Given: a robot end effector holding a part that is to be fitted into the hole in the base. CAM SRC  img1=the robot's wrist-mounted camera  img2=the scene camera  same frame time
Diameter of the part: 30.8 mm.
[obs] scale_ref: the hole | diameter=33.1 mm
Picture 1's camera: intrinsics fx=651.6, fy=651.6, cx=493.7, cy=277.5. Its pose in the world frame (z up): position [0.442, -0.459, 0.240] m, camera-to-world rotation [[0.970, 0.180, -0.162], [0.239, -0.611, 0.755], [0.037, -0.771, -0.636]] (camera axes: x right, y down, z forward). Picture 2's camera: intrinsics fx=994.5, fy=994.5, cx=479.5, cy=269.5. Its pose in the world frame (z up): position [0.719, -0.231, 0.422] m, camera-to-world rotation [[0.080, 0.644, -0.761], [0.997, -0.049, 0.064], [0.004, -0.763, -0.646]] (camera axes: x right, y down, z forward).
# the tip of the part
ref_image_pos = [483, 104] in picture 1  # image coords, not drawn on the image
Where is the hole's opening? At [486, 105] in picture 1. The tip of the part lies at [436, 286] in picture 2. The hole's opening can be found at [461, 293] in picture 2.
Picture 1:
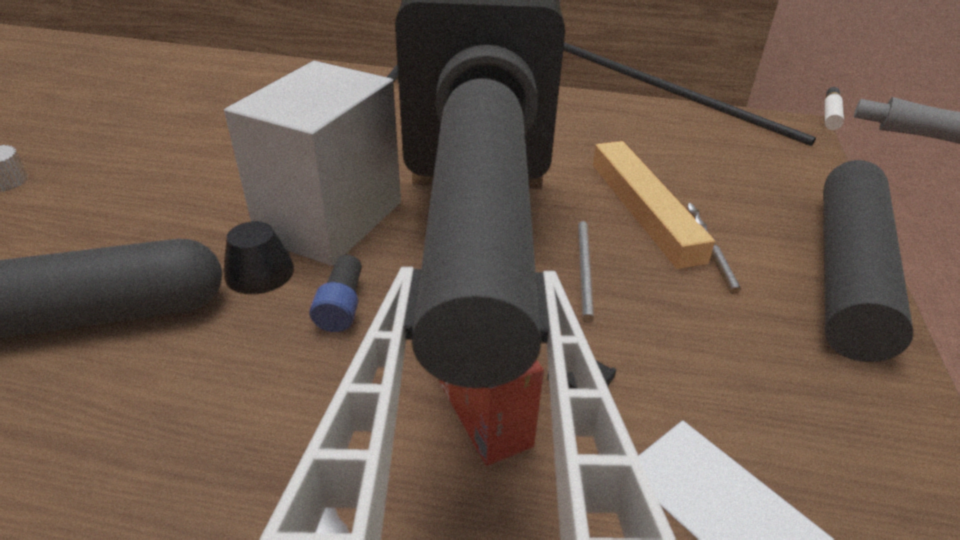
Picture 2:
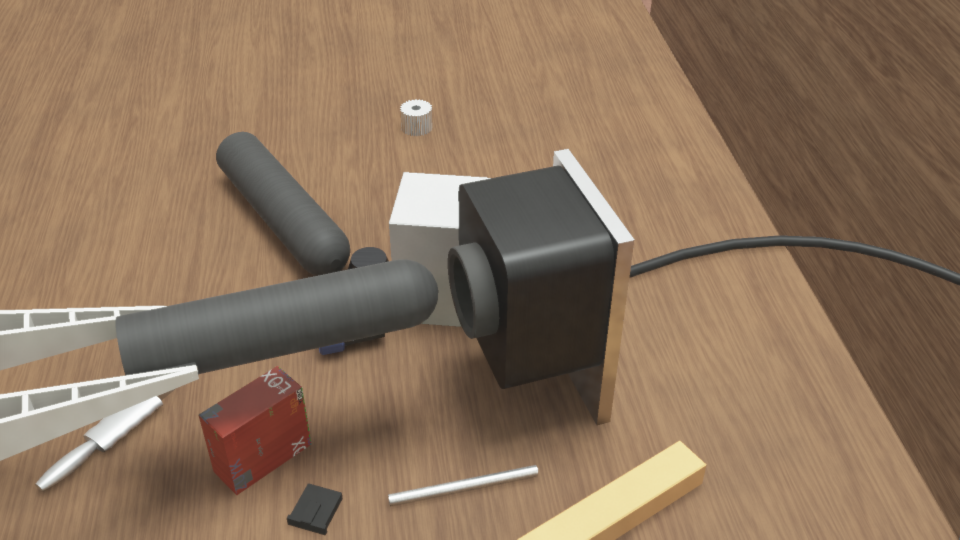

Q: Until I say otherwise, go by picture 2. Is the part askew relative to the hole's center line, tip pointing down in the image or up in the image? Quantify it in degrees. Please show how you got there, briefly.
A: Tip at [436, 286]
50 mm back along its center line: [326, 310]
If it were straight, that would be at [326, 310]
The difference has a component of 0.5 px up in the image
At about 2.3 px/mm, that's 0.5 / 2.3 = 0.2 mm
Its tail end leans asin(0.2 / 50) = 0° that way
Answer: 0 degrees
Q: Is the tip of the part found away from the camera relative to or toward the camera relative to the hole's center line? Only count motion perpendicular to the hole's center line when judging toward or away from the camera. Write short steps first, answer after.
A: Picture 2: tip at [436, 286], hole at [461, 293]
Picture 1: tip at [483, 104], hole at [486, 105]
Let g be the gap along the axis, d the offset away from picture 2's camera, and s the offset downward in picture 2
s ≈ -5.1 mm
In picture 2 it looks 10.2 mm out along the axis: 0.98 g + 0.22 d = 10.2
In picture 1 it looks -1.4 mm across the axis (right is positive): -0.74 d + 0.67 s = -1.4
Solving: g = 11.0 mm, d = -2.7 mm
Answer: Toward
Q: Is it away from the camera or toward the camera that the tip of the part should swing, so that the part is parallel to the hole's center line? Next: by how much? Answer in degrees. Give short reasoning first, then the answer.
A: If it were straight, the part would be seen about 78° from end-on
It's seen about 78° from end-on
Its tail end leans 78 - 78 = 0°
Answer: 0 degrees
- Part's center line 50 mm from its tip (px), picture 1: [481, 166]
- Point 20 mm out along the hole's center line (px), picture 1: [486, 127]
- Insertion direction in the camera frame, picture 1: [0.00, -0.64, 0.77]
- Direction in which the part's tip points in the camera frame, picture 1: [0.00, -0.63, 0.78]
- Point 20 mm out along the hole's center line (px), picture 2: [418, 302]
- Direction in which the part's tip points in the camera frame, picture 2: [0.95, -0.20, 0.25]
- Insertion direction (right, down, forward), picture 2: [0.95, -0.20, 0.24]
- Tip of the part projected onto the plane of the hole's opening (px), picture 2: [460, 281]
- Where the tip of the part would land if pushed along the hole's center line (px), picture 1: [483, 92]
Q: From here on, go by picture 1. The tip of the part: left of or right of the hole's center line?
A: Left
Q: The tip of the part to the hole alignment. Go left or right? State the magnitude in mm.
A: Right, 1.4 mm
